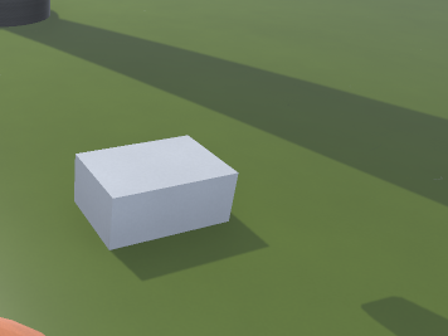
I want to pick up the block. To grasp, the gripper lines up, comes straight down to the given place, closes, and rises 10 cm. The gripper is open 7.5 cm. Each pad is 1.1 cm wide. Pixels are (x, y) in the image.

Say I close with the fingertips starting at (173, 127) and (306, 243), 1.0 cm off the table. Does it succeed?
No.
